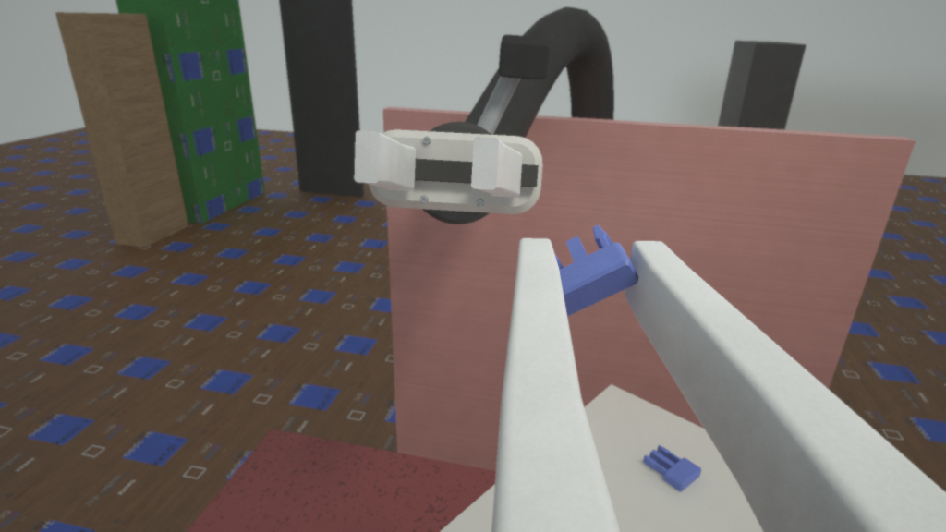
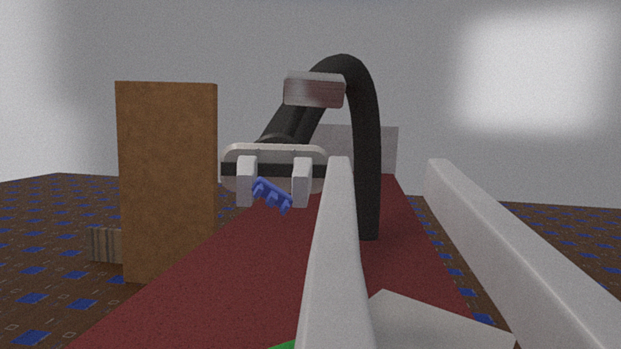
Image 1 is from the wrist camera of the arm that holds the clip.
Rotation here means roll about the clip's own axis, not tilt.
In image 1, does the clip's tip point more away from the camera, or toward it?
Away
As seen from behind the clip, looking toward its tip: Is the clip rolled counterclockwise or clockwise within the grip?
Counterclockwise
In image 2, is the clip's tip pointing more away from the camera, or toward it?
Toward
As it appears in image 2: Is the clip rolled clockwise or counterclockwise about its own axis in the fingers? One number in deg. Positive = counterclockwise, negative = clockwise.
-32
